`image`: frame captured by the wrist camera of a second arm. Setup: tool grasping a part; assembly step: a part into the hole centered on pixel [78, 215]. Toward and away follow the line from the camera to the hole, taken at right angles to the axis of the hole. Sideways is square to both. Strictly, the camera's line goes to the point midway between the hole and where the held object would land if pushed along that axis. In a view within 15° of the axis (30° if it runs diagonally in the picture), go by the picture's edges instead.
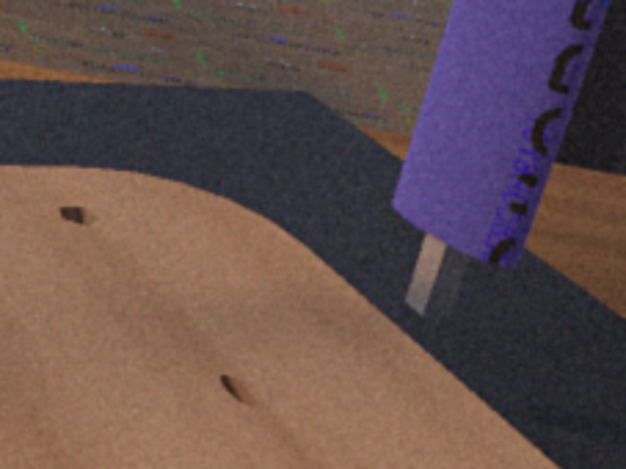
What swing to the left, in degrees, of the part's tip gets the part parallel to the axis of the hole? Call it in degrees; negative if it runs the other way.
+1

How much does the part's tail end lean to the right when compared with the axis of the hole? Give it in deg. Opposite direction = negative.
-1

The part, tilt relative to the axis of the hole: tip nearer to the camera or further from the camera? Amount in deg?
further, 5 degrees

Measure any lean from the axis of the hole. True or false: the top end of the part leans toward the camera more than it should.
True

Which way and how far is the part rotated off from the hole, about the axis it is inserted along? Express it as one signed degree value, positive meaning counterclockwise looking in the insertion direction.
+20°

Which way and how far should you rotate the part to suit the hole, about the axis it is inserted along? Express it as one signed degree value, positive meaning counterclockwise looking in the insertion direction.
-20°
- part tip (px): (428, 308)
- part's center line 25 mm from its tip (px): (516, 37)

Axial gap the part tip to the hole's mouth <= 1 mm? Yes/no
yes
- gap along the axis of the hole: 0 mm
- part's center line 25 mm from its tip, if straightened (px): (523, 30)
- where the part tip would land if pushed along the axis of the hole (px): (427, 311)
